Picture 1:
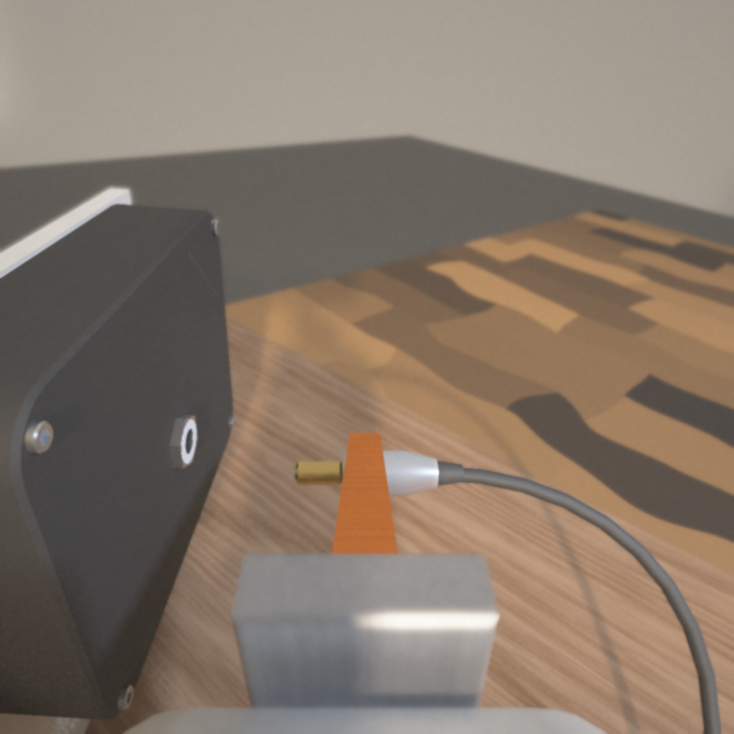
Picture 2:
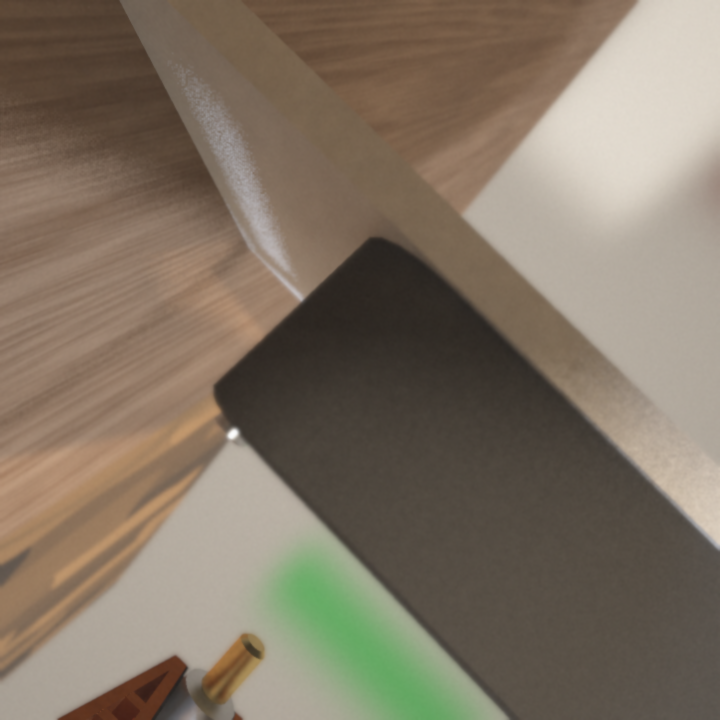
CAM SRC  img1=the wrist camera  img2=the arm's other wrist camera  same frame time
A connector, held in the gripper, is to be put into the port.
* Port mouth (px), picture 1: [189, 441]
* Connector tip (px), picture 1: [295, 473]
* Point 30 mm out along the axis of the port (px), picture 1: [318, 450]
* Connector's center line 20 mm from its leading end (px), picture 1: [382, 473]
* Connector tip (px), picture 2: [256, 642]
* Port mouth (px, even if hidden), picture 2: [380, 544]
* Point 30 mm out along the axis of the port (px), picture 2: [256, 671]
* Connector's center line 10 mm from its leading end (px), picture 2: [215, 689]
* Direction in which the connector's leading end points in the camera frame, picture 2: [0.67, -0.74, 0.07]
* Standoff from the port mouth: 25.3 mm
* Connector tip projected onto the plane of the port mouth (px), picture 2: [365, 531]
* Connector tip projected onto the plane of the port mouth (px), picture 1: [186, 465]

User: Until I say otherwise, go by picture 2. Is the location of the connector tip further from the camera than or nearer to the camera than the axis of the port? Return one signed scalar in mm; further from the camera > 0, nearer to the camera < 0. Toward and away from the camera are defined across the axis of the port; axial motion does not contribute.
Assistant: -4.5

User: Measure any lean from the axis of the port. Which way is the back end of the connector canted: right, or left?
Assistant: It's canted right.

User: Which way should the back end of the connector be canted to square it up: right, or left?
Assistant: It should be canted left.
